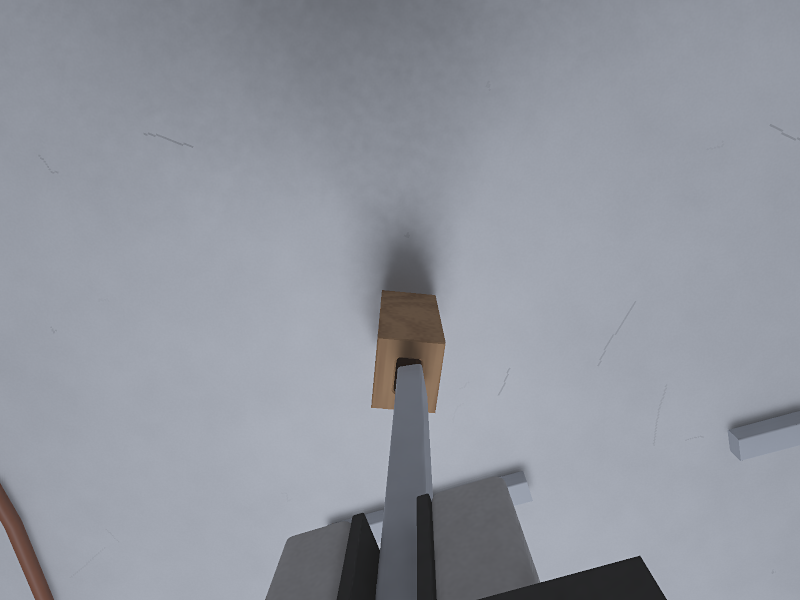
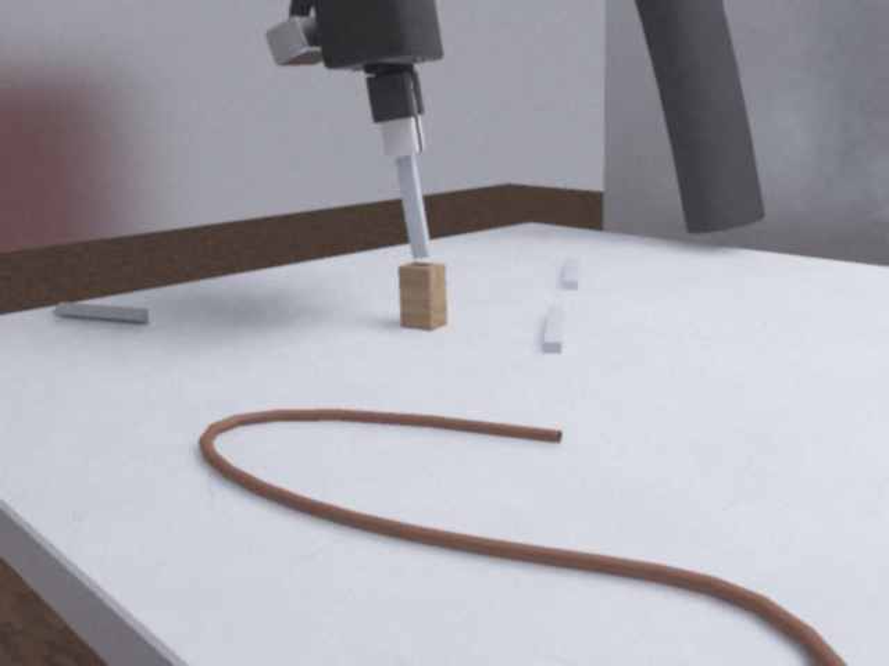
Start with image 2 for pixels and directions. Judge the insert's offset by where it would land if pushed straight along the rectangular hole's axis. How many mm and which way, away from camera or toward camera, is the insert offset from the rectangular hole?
1.4 mm away from the camera.
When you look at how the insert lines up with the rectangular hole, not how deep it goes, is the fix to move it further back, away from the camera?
No
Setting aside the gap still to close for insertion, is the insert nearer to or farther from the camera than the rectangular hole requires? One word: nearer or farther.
farther
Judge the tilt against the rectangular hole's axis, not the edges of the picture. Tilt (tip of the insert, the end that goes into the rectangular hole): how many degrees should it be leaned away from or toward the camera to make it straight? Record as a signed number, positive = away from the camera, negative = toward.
2°
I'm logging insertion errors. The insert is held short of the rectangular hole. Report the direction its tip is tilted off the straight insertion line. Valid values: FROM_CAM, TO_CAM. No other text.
TO_CAM
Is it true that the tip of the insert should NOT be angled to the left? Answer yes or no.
no
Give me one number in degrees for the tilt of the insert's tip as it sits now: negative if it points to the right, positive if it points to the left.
-7°
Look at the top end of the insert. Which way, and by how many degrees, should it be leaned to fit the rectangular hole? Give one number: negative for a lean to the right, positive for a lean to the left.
-7°
